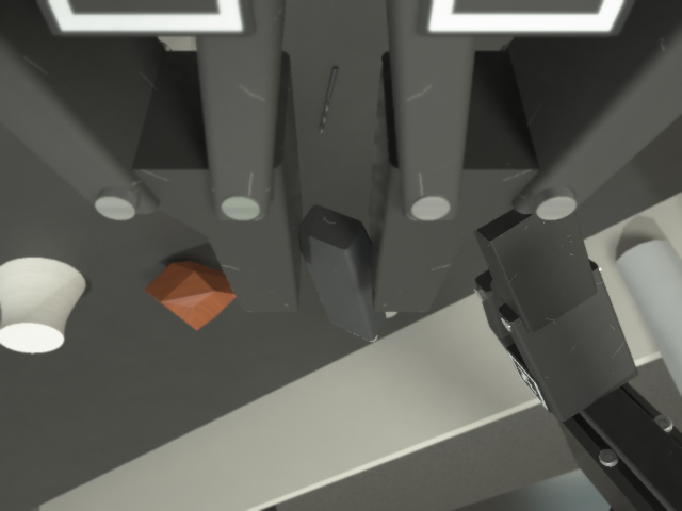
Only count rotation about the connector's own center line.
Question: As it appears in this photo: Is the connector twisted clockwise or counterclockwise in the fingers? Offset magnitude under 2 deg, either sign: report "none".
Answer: Clockwise
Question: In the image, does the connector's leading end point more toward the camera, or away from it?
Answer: Away
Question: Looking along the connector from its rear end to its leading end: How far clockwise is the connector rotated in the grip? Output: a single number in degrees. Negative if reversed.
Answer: +30
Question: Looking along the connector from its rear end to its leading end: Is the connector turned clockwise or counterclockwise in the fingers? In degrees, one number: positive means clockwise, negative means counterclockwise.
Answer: +30
